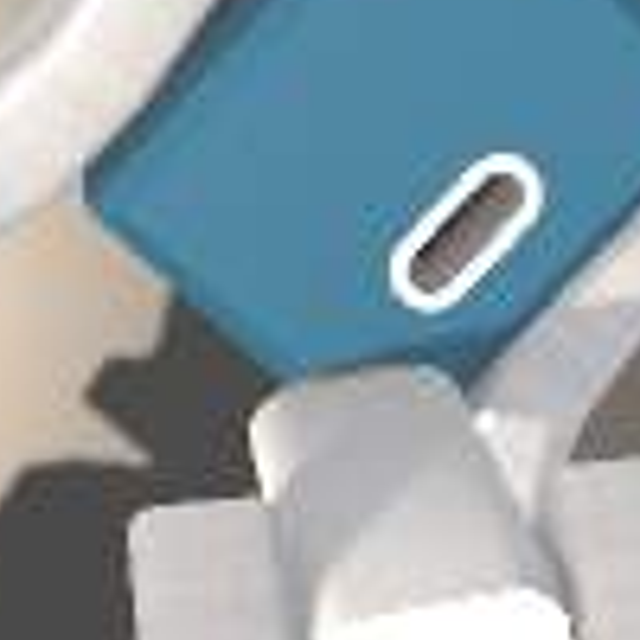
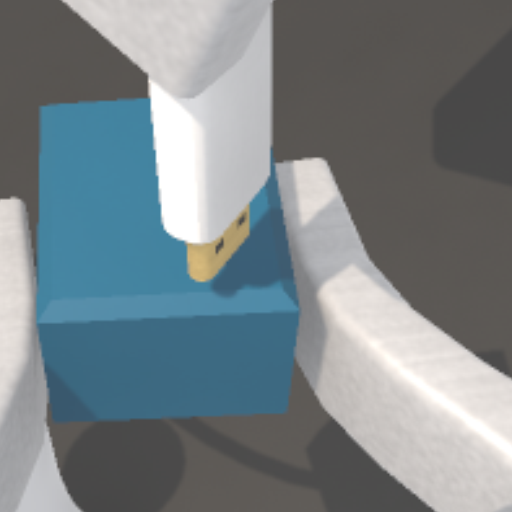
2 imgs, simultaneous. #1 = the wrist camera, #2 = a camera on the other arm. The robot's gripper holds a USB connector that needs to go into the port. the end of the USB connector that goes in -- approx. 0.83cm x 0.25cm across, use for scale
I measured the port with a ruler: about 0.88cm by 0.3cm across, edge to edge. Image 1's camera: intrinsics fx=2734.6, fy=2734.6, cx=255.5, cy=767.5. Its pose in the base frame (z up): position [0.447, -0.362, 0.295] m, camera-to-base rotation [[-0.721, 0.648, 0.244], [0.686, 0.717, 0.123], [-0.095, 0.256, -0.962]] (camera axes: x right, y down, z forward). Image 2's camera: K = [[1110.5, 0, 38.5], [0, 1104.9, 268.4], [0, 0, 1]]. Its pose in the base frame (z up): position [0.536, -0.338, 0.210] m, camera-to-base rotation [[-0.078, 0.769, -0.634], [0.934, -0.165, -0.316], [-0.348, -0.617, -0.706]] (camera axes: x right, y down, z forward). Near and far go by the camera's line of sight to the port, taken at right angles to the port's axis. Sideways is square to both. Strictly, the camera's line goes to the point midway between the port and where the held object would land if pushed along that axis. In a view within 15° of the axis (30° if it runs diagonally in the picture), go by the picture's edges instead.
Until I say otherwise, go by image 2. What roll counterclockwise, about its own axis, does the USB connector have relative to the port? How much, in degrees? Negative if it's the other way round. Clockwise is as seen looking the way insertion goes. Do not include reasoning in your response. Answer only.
-37
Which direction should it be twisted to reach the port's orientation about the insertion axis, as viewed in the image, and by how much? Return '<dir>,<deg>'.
counterclockwise,37
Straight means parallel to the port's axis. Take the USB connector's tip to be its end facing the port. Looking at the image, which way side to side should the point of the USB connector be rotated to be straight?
Left
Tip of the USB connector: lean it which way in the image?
Left
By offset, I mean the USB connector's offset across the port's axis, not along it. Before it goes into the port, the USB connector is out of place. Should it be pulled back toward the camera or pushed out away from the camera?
Pushed out
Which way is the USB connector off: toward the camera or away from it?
Toward the camera, 11.2 mm.
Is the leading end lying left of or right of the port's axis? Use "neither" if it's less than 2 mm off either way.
neither
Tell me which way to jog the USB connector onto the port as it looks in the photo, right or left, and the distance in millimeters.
Left, 1.3 millimeters
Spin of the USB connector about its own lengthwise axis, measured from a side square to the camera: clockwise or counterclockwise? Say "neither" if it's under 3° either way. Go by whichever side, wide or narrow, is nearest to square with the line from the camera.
Clockwise
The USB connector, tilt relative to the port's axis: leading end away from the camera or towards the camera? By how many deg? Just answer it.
Towards, 1°
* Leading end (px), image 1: (344, 392)
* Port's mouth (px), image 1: (465, 233)
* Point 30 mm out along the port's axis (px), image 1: (556, 386)
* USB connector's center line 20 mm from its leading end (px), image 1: (380, 488)
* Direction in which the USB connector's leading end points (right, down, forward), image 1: [-0.06, -0.38, 0.92]
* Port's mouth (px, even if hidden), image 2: (208, 194)
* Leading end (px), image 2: (219, 252)
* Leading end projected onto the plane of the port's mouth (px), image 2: (218, 280)
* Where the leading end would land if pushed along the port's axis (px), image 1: (337, 371)
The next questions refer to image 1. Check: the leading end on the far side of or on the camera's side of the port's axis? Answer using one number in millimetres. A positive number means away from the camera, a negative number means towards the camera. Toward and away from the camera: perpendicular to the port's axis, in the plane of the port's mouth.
4.3
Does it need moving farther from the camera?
No.
